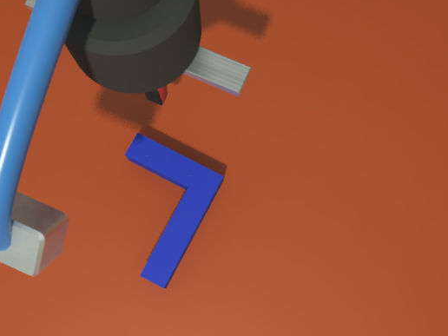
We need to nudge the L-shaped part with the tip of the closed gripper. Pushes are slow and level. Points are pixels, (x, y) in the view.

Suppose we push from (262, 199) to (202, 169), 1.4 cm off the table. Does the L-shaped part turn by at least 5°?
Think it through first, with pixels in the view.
In the view, it goes mostly left.
The center of mass is at (176, 202).
The push's line passes above the center of mass.
Pushing left, above the center of mass, turns it counterclockwise.
Answer: Yes
